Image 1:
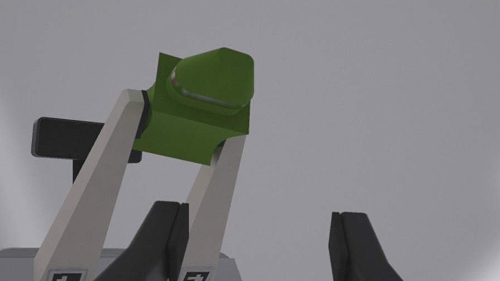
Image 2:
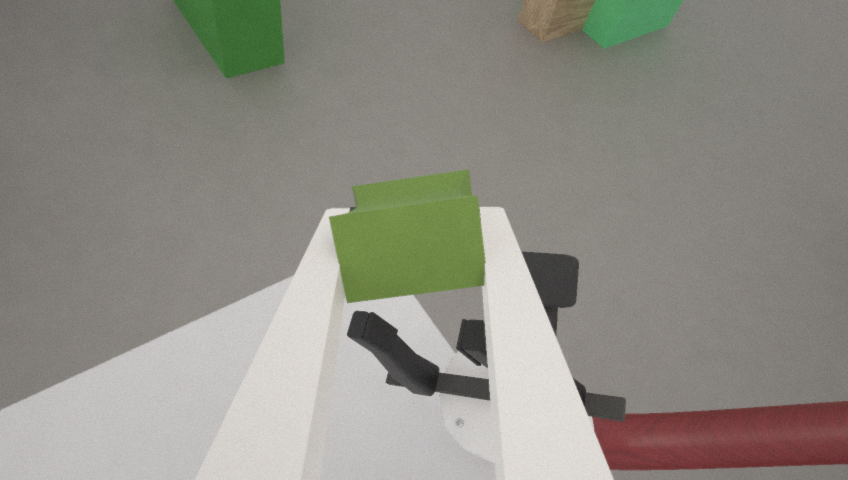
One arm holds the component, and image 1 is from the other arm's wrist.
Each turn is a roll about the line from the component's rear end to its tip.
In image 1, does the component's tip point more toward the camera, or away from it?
Toward

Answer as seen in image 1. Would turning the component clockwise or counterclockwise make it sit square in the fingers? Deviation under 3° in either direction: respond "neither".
Counterclockwise

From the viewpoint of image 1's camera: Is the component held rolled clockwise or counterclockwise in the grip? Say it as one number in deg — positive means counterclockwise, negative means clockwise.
-7.7
